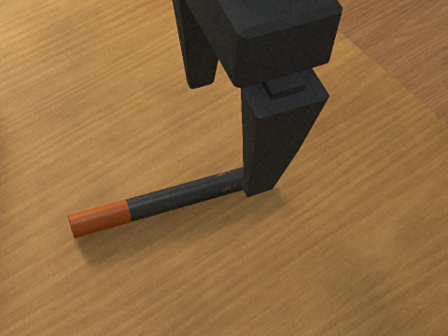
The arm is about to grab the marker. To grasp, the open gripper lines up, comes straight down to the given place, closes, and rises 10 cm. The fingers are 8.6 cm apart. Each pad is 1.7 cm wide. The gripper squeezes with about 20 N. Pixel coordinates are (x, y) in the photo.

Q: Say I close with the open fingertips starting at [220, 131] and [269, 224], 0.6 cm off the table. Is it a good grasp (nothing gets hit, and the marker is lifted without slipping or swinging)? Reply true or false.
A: true
